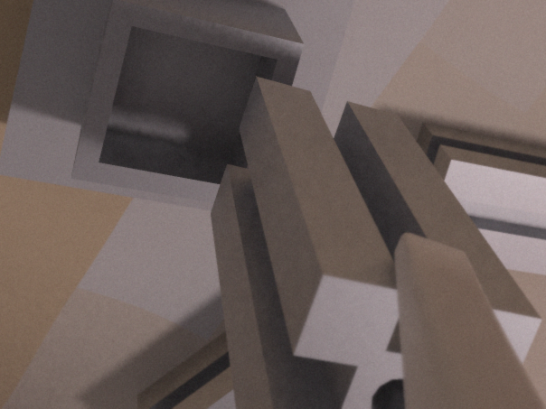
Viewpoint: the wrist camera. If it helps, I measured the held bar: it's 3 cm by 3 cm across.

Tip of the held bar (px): (304, 163)
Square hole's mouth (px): (188, 110)
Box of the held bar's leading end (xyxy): [210, 76, 397, 243]
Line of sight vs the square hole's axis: 20 degrees
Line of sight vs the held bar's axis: 25 degrees
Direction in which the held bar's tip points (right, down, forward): [-0.25, -0.31, 0.92]
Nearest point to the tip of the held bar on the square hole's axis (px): (192, 144)
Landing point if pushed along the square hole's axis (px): (291, 129)
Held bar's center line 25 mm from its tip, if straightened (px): (326, 218)
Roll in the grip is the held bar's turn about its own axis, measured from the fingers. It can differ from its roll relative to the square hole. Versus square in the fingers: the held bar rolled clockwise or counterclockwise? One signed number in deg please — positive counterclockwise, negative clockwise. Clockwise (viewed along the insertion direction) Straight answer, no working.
1
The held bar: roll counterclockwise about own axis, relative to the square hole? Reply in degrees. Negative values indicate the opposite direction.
-3
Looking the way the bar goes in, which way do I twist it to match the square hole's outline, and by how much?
Counterclockwise, 3°
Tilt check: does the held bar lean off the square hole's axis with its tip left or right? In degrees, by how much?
0 degrees
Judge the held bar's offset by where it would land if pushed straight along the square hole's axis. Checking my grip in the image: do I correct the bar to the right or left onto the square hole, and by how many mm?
Left, 20.4 mm
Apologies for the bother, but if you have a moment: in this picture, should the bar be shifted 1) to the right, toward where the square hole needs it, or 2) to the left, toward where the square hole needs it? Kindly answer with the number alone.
2
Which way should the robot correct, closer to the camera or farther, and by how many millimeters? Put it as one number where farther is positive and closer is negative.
-10.1 mm
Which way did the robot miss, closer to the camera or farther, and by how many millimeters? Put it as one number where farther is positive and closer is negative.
+10.1 mm
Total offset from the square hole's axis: 22.8 mm
